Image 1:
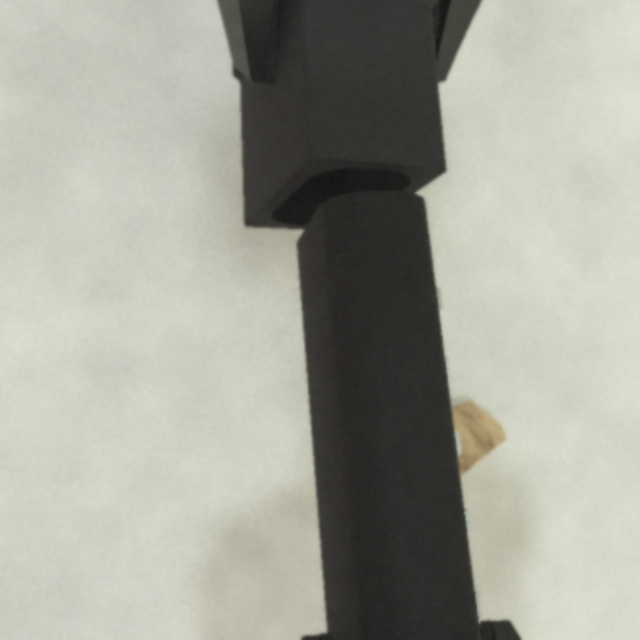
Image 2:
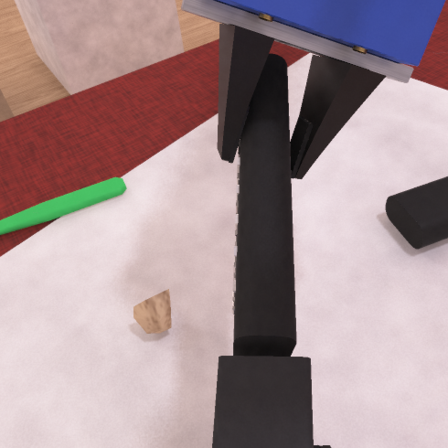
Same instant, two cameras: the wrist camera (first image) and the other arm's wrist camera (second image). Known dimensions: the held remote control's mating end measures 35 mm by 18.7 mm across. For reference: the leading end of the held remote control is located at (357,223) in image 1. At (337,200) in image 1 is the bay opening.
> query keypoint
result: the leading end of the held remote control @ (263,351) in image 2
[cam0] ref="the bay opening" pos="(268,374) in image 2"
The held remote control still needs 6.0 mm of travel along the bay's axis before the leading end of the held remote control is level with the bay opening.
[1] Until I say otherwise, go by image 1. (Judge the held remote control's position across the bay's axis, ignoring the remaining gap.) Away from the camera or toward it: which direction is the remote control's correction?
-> Away from the camera.
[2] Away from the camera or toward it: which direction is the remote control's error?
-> Toward the camera.
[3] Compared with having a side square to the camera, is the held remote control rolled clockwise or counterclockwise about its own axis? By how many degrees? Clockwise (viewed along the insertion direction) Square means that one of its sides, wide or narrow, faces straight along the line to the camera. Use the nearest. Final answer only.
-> clockwise, 17°
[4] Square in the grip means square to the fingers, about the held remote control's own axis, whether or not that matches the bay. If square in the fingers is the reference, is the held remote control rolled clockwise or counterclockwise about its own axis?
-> clockwise
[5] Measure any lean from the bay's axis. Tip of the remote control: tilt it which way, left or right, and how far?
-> 2° to the right
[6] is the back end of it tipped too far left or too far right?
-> right
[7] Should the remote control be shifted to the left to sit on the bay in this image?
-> Yes
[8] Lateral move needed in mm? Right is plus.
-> -3.4 mm
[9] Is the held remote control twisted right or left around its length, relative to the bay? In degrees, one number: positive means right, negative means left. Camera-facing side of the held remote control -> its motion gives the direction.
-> -8
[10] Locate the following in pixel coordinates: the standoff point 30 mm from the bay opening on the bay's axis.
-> (347,358)
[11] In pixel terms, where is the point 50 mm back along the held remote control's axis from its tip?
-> (386,508)
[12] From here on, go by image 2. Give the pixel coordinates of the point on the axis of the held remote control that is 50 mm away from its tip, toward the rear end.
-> (263,213)
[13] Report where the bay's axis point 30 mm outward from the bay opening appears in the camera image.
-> (270,286)
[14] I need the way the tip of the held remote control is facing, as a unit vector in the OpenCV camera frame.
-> [-0.02, 0.87, -0.50]
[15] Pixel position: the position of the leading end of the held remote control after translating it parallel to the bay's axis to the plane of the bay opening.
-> (262,370)
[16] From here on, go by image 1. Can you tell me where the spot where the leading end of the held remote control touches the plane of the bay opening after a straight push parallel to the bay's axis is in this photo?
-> (355,192)
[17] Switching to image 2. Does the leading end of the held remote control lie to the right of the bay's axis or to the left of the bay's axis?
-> left
